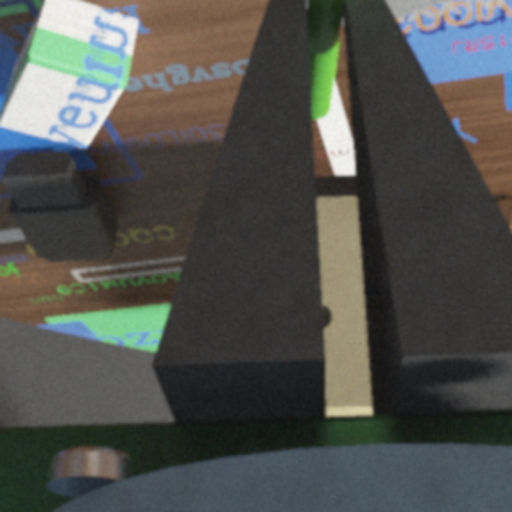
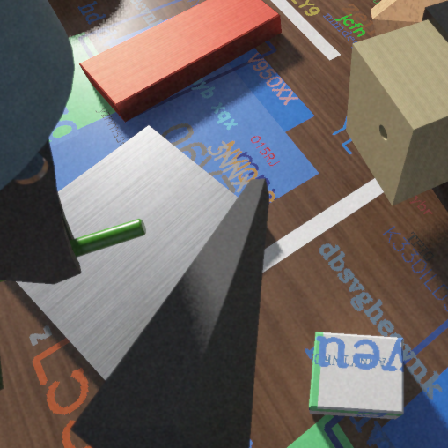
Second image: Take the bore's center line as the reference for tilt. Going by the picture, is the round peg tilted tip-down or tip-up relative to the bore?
tip-down
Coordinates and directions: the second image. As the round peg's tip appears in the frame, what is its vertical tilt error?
Tip tilted down
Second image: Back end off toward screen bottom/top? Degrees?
Toward screen top, 4°
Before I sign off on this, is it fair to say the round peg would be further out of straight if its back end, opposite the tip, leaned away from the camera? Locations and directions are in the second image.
Yes
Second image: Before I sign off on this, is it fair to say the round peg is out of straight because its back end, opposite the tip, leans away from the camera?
Yes
